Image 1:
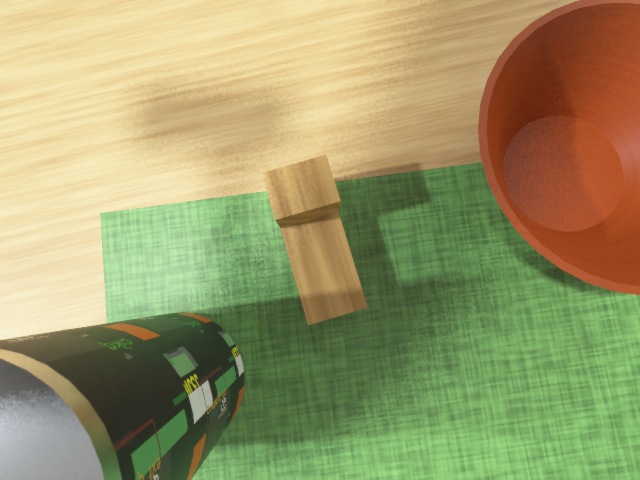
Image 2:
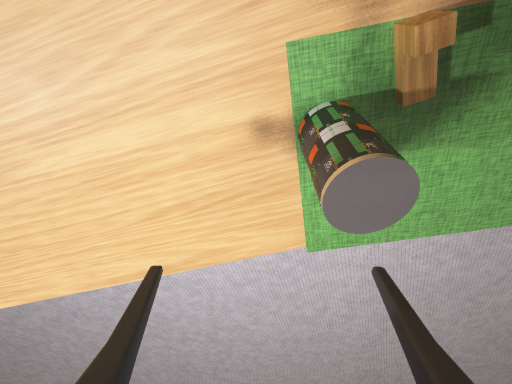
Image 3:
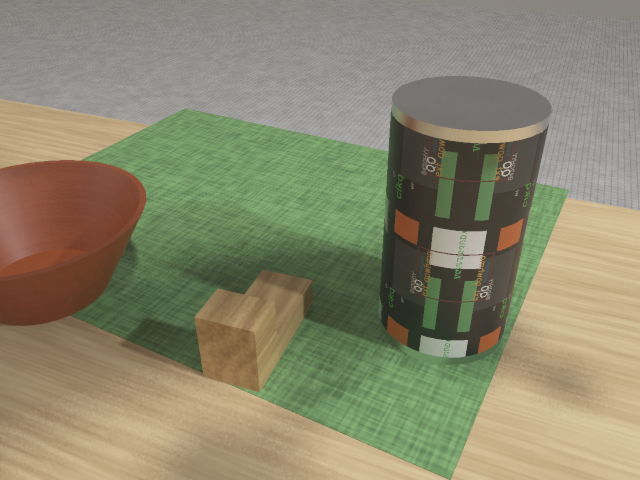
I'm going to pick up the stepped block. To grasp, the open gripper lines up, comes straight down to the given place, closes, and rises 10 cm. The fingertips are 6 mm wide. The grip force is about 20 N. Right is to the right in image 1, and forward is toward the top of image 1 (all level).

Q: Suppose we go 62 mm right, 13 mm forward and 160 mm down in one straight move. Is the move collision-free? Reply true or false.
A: false
